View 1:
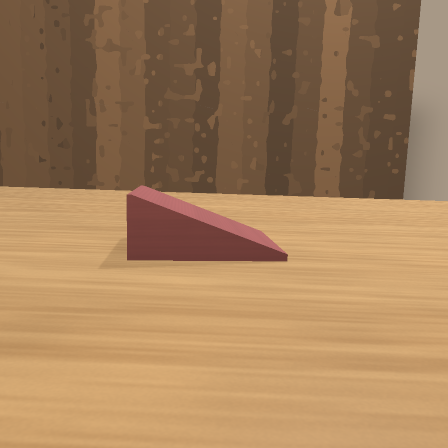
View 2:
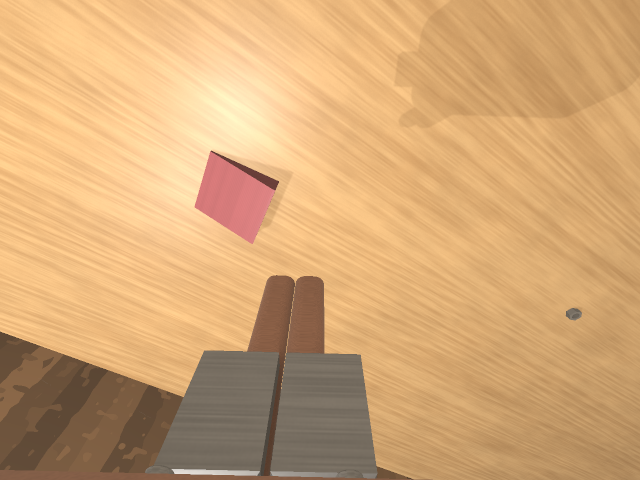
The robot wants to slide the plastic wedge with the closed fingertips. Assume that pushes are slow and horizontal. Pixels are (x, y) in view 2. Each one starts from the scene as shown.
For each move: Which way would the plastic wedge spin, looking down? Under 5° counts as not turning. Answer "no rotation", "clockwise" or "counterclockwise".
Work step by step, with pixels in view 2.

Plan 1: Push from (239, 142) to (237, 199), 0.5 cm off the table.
Center of mass: (242, 201)
Looking along the push, its line passes 0.6 cm right of the center of mass.
Pushing on the right turns it counterclockwise.
Answer: counterclockwise

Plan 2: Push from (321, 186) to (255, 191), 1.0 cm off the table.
Center of mass: (242, 201)
Looking along the push, its line passes 0.9 cm right of the center of mass.
Pushing on the right turns it counterclockwise.
Answer: counterclockwise

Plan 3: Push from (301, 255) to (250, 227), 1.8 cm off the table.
Center of mass: (242, 201)
Looking along the push, its line passes 1.6 cm left of the center of mass.
Pushing on the left turns it clockwise.
Answer: clockwise
